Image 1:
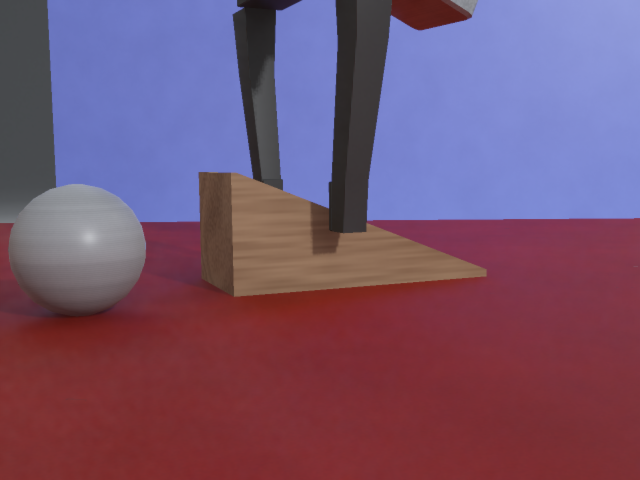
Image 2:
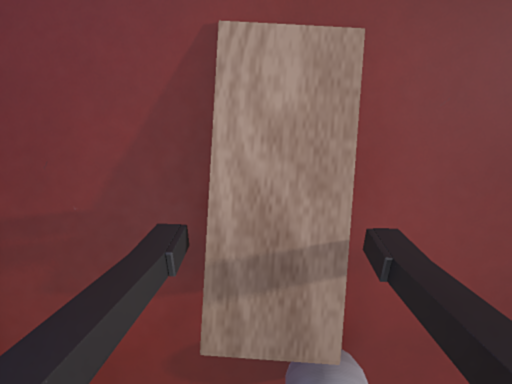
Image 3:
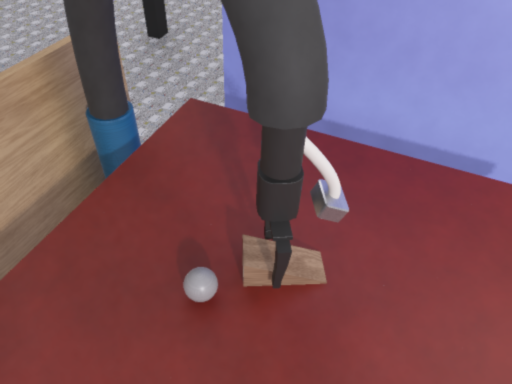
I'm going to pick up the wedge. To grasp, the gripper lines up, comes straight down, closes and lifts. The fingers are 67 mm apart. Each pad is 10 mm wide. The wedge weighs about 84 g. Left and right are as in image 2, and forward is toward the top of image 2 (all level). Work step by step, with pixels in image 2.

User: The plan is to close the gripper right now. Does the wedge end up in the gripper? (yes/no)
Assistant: Open fingertips: [188, 235] and [363, 238]
Their height above the table: 24 mm
Way in: clear.
The fingers overlap it by 10 mm from their tips.
Width at the pads: 50 mm
Once gripped, the pads press on it head-on.
Weight: about 84 g
Center of mass: [275, 223], 2 mm horizontally from the middle of where it's gripped
The pads can hold that.
Answer: yes
